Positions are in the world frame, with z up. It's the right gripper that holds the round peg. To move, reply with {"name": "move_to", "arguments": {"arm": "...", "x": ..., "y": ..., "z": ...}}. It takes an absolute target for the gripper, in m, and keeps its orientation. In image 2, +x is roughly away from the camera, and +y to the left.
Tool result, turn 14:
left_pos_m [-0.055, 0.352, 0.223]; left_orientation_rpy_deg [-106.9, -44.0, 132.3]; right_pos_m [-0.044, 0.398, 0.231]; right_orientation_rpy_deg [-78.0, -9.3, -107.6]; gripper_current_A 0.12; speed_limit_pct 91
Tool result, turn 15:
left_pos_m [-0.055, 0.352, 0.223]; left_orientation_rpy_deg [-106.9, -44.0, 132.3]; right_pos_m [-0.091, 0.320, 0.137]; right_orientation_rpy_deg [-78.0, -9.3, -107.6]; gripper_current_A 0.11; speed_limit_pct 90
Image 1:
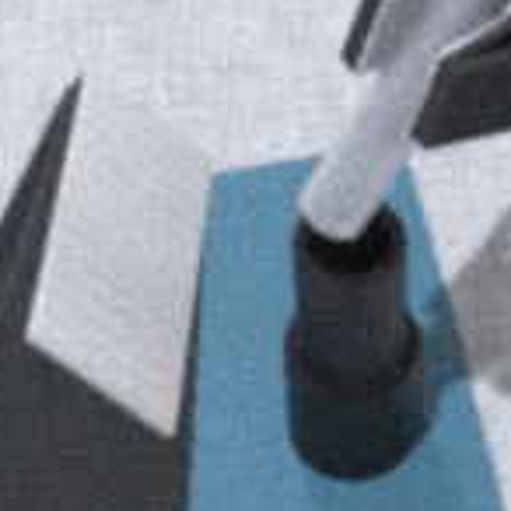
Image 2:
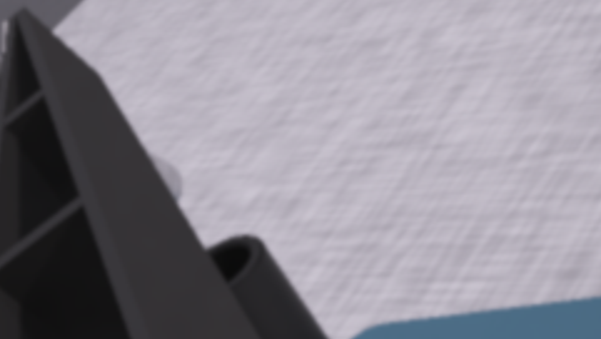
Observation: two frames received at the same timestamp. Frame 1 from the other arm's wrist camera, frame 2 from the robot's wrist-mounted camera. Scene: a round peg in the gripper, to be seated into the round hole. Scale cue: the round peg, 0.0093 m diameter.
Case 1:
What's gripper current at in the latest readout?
0.11 A
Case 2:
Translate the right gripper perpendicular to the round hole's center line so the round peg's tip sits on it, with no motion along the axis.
{"name": "move_to", "arguments": {"arm": "right", "x": -0.097, "y": 0.319, "z": 0.137}}
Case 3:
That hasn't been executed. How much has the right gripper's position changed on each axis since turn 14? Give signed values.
[-0.047, -0.078, -0.094]
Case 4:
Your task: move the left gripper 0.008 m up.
{"name": "move_to", "arguments": {"arm": "left", "x": -0.055, "y": 0.352, "z": 0.231}}
